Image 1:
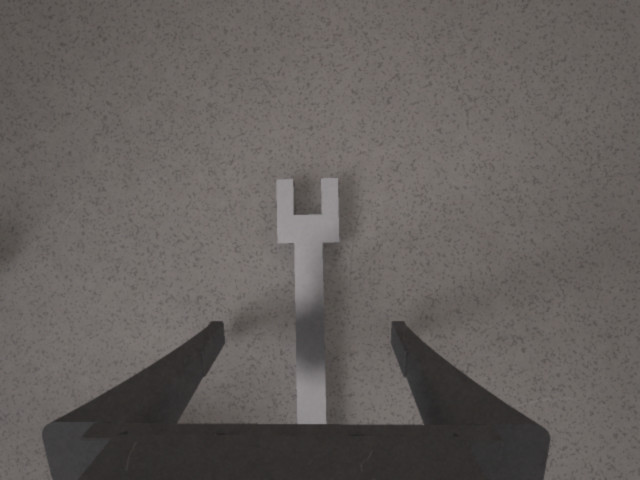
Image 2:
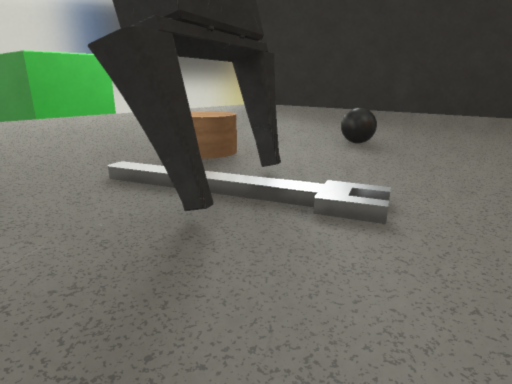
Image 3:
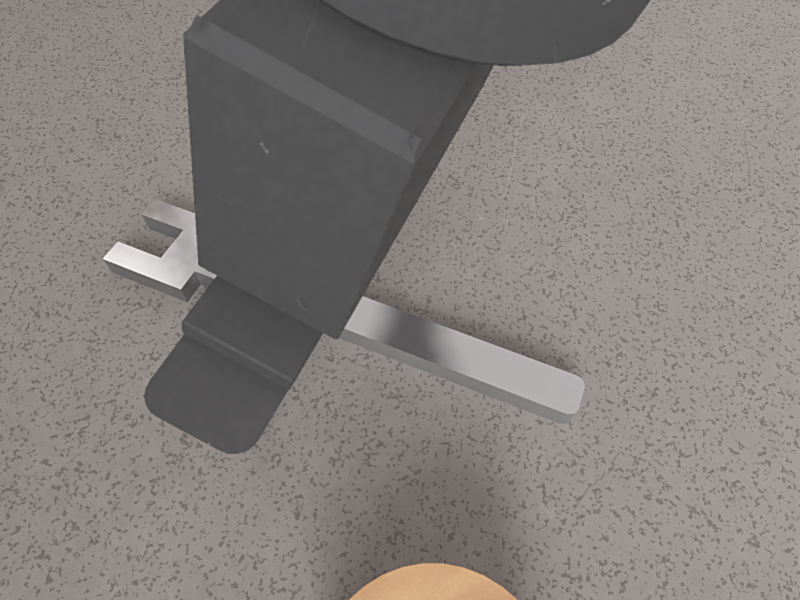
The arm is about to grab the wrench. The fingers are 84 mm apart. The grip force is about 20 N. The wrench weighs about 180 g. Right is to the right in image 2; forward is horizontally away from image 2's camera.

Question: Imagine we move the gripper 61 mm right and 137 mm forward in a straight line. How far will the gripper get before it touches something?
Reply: About 34 mm
